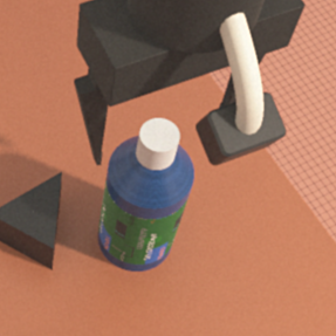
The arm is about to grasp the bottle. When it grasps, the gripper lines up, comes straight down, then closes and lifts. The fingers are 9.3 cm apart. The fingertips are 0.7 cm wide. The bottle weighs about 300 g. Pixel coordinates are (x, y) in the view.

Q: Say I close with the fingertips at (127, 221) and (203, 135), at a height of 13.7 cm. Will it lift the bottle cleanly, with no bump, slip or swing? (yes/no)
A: no
